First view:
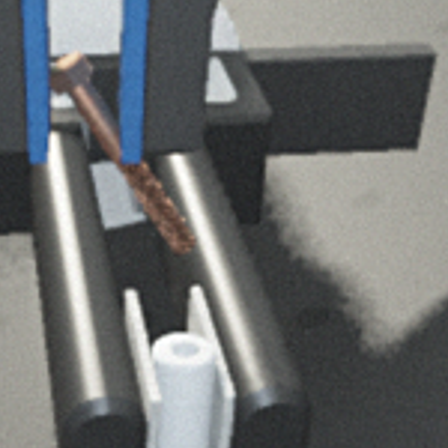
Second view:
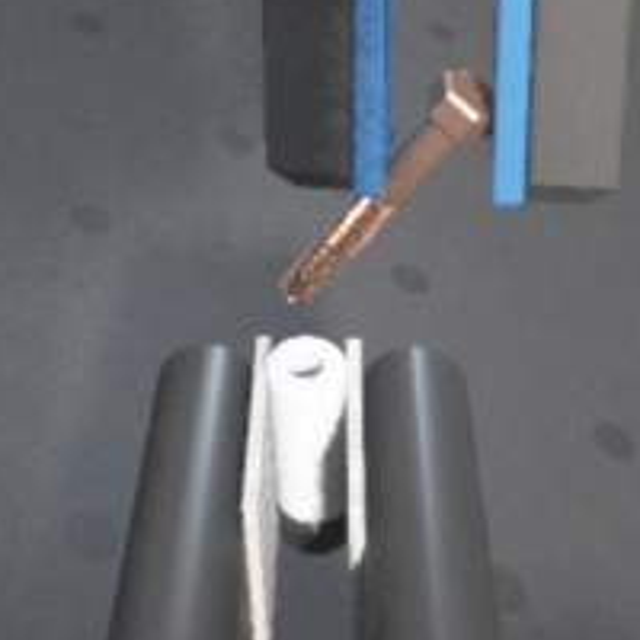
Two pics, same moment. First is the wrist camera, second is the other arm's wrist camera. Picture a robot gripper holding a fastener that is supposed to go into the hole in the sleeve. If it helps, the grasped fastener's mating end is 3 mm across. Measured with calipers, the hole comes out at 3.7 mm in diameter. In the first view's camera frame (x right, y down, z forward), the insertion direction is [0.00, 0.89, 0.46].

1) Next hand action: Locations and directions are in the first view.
Tilt the fastener's back end 33.3° to the right, pivoting on its tip. Shift the fastener 3.1 mm nearer to the camera. Then guide it straight in.

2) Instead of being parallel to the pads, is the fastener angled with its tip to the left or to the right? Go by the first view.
Right
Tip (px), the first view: [186, 247]
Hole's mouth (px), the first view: [184, 349]
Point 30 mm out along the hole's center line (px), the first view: [196, 111]
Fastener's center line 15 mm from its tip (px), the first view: [116, 144]
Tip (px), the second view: [295, 290]
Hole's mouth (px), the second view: [305, 364]
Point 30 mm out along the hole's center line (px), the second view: [288, 96]
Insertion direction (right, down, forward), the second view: [0.11, 0.85, 0.51]
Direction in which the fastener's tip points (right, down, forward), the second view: [-0.43, 0.67, 0.60]
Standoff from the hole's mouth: 12.1 mm
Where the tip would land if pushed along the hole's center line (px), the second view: [302, 390]
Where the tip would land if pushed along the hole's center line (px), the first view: [182, 335]

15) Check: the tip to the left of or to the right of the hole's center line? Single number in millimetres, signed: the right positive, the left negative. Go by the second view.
-0.5
